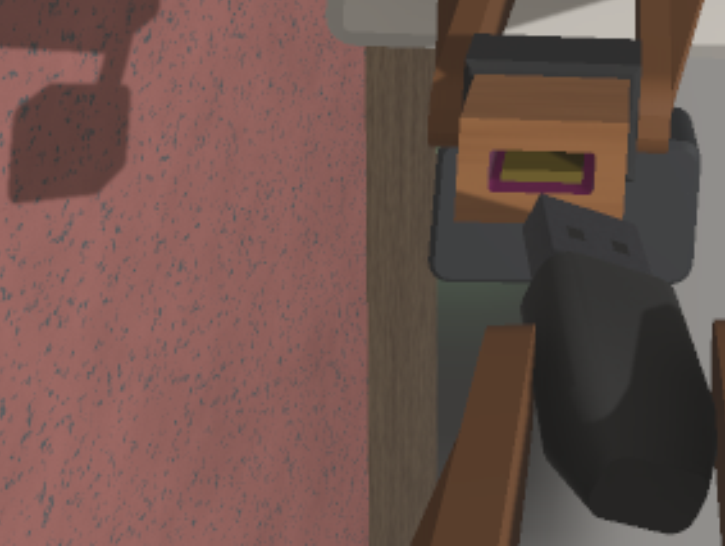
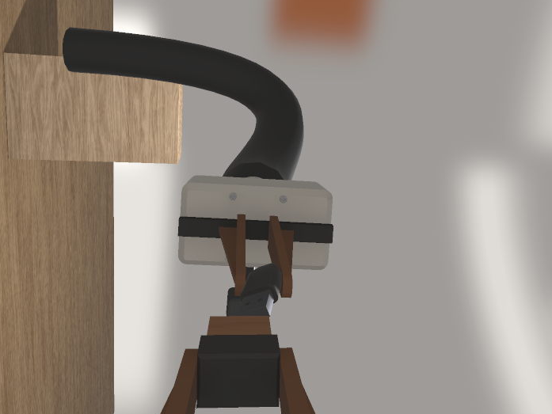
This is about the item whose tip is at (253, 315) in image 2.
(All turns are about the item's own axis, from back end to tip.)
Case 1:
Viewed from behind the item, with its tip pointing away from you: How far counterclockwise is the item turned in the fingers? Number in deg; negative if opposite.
-27.0
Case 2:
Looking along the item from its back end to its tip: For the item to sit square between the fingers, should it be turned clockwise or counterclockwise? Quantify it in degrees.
counterclockwise, 27.0 degrees
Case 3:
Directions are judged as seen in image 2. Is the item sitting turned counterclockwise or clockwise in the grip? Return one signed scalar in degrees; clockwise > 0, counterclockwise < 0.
-27.0
